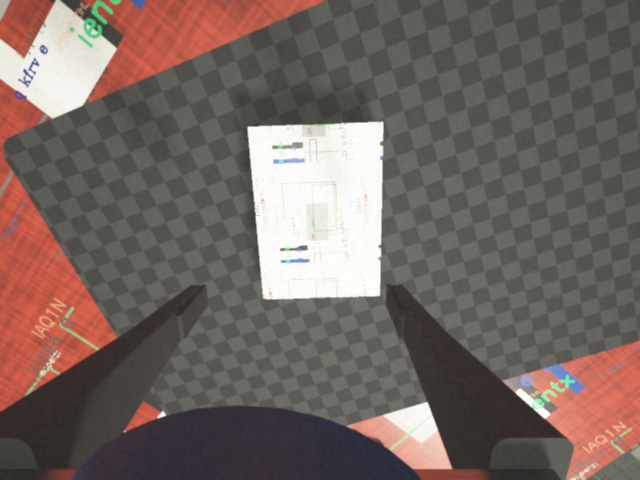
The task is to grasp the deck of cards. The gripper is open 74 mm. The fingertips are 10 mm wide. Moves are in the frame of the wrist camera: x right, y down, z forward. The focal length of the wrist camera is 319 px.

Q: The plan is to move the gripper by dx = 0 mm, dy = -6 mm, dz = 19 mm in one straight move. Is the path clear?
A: Yes

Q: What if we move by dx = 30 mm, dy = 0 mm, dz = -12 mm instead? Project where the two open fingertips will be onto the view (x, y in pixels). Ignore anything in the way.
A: (276, 300) and (473, 299)

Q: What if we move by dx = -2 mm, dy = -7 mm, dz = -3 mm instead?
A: (199, 277) and (381, 277)

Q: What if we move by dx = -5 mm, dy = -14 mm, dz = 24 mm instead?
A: (214, 257) and (365, 257)

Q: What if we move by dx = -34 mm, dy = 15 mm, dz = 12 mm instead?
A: (142, 323) and (306, 323)

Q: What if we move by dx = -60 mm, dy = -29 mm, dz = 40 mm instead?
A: (122, 227) and (259, 227)

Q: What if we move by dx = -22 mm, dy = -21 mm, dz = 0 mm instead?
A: (155, 243) and (332, 243)
